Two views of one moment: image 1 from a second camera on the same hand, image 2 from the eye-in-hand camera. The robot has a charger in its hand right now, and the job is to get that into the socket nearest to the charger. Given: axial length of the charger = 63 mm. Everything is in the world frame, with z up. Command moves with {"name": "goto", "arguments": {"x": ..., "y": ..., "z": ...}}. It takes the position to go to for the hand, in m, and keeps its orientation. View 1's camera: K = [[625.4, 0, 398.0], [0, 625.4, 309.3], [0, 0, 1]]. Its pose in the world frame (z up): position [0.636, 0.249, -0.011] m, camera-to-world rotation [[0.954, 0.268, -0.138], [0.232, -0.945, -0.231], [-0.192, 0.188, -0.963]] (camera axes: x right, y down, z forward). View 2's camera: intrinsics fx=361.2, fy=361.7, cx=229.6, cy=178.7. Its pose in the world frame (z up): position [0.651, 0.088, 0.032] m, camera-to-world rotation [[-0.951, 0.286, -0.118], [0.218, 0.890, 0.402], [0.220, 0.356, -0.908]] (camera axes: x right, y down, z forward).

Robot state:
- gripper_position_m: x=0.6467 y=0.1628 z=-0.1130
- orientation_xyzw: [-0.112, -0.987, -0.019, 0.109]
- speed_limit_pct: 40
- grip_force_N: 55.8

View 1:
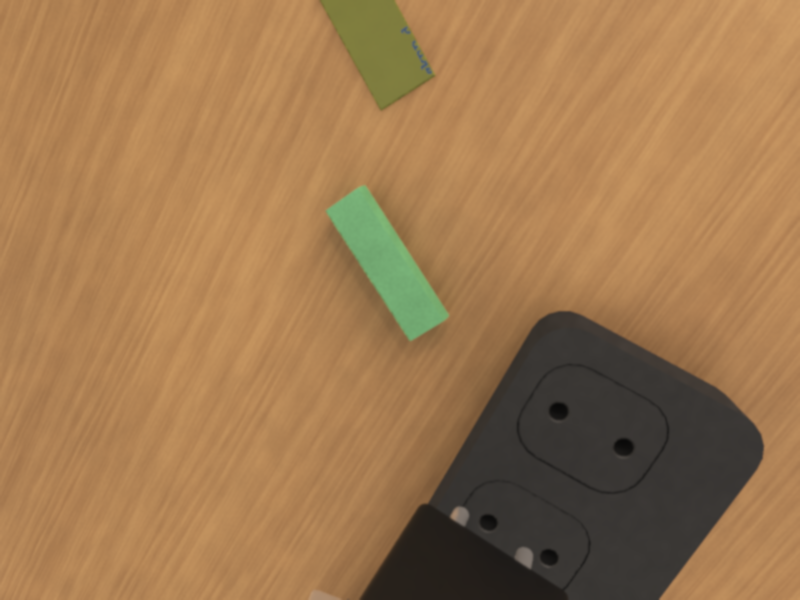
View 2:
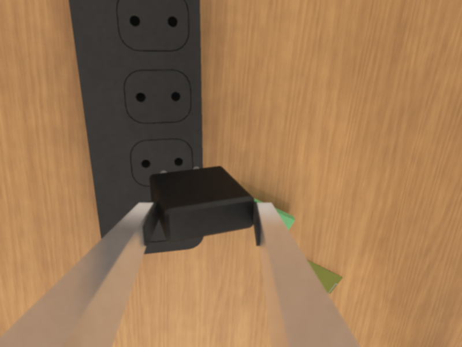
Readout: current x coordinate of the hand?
0.6467 m

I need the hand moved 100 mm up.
{"name": "goto", "arguments": {"x": 0.6467, "y": 0.1628, "z": -0.0130}}
